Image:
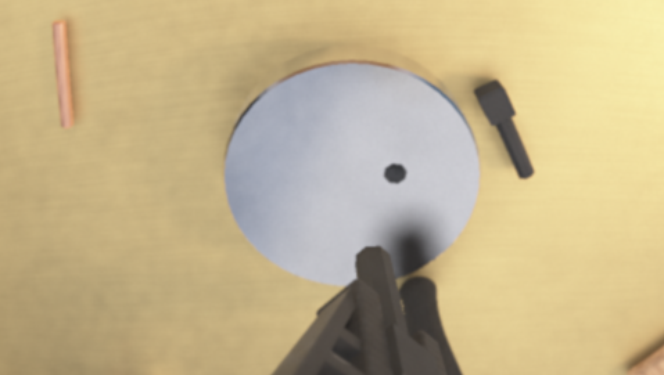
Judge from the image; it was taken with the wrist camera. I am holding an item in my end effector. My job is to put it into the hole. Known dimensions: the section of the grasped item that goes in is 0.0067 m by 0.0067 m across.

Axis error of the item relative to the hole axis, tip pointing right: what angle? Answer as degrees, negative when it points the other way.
-4
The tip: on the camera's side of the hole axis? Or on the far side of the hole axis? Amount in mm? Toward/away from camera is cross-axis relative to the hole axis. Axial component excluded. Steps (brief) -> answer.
Tip at (372, 260), hole at (395, 173)
Gap along the axis ≈ 81.3 mm
Pushed straight in, it lands at (357, 106)
Its miss has a component of 72.4 px towards the camera
Scale that way ≈ 2.74 px/mm
Offset = 72.4 / 2.74 = 26.4 mm
Answer: camera's side, 26.4 mm
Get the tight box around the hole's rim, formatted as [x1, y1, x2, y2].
[383, 163, 406, 183]
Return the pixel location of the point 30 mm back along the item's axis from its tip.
(392, 370)
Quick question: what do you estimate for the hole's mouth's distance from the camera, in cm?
19.0 cm
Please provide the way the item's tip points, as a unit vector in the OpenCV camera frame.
[0.02, -0.60, 0.80]
